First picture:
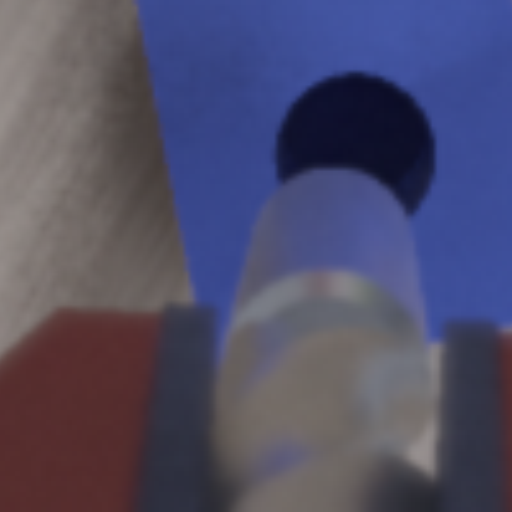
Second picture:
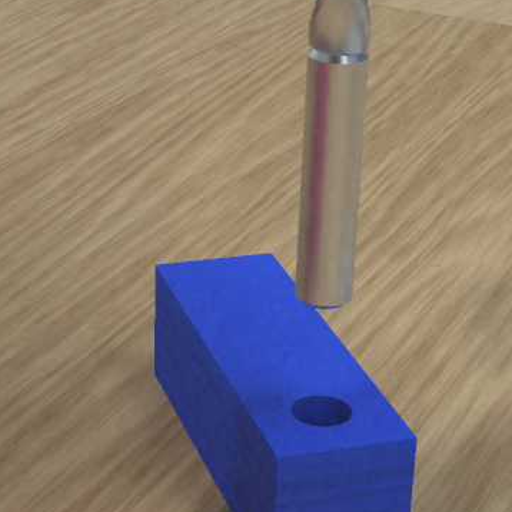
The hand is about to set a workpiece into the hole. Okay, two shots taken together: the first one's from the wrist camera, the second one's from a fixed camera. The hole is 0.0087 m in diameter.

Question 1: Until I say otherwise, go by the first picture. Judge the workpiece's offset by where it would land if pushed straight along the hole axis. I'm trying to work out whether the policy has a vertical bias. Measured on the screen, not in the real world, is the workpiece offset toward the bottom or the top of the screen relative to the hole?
Bottom
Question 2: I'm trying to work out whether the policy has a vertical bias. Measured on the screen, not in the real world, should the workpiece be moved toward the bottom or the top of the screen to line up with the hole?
Top
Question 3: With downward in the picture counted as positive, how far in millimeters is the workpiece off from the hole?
+2.4 mm
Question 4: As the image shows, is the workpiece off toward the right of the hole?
No
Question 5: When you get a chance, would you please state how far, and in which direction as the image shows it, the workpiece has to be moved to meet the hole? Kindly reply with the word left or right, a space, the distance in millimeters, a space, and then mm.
right 1.1 mm
